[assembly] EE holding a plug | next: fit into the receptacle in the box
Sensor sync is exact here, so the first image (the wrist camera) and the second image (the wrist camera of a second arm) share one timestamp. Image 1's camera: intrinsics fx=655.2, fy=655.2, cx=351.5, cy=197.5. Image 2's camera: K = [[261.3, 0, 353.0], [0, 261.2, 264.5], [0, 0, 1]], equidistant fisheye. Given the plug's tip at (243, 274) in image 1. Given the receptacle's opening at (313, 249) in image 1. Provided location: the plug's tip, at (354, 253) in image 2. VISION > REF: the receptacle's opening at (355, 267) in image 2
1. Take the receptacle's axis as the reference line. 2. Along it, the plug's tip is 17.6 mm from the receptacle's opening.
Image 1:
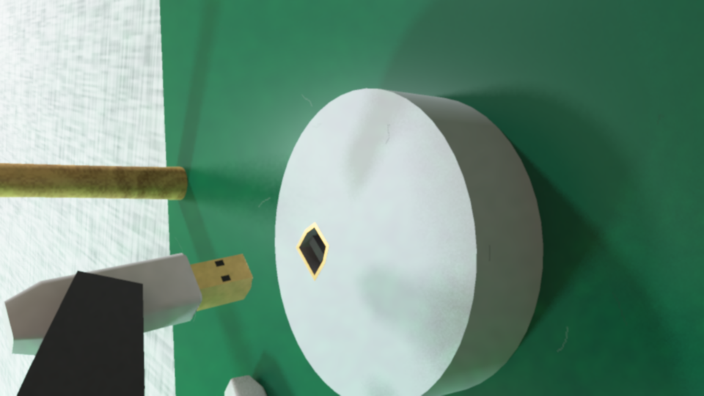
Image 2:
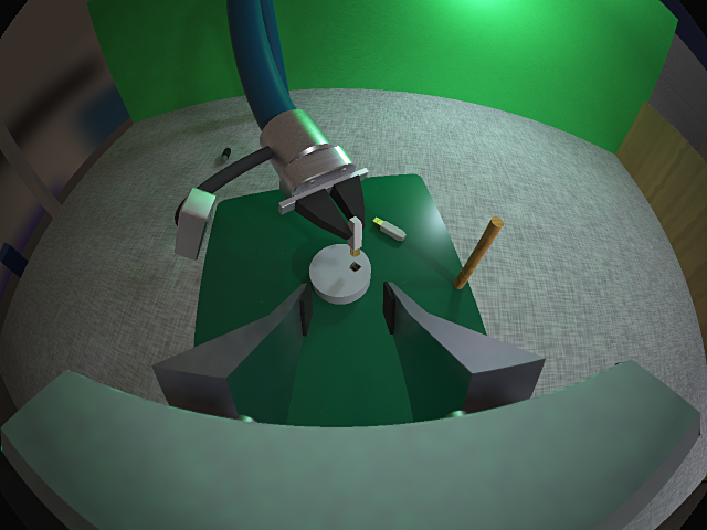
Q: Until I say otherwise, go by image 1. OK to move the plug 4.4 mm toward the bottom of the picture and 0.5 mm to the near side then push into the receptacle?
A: No. That move goes the wrong way. Tilt the plug's rear end 8 degrees toward the top of the picture and 3 degrees to the near side, pivoting on its tip. Roll it 12 degrees counterclockwise, as seen from its rear end. Shift the plug 4.4 mm toward the top of the picture and 0.5 mm to the near side. Then guide it straight in.
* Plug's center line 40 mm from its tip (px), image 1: (34, 321)
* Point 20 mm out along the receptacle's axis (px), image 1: (232, 253)
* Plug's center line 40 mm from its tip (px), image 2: (354, 223)
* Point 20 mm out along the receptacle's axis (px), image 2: (354, 256)
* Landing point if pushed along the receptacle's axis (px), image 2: (354, 263)
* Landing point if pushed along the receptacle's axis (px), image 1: (313, 268)
